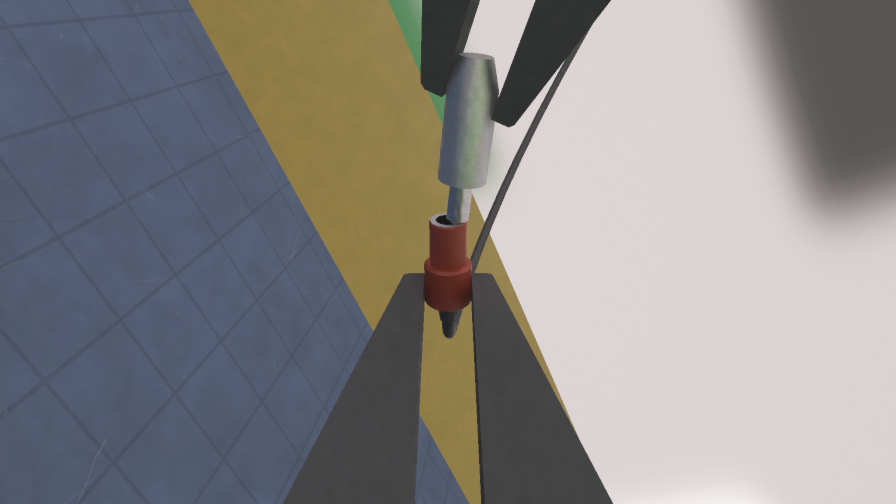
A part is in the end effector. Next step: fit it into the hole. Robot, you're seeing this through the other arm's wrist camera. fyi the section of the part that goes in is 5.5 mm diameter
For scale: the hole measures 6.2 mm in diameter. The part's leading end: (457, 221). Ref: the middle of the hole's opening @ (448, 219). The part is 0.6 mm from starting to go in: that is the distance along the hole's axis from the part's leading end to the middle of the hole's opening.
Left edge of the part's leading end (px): (449, 220)
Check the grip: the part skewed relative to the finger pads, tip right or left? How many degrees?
14° right
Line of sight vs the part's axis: 65°
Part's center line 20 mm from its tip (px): (466, 142)
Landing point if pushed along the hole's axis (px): (457, 223)
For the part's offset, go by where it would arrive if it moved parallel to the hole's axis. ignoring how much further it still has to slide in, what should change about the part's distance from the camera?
make it farther
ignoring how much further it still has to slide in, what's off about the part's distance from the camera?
it's too close
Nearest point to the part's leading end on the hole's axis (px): (448, 217)
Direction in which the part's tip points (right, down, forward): [-0.10, 0.88, 0.47]
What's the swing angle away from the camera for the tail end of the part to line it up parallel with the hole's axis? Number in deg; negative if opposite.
0
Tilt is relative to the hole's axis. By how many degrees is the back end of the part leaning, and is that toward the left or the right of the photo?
6°, toward the right.
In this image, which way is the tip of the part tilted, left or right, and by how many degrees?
Left, 6 degrees
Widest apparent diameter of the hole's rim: 25 px
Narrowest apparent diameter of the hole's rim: 10 px
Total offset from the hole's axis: 3.0 mm
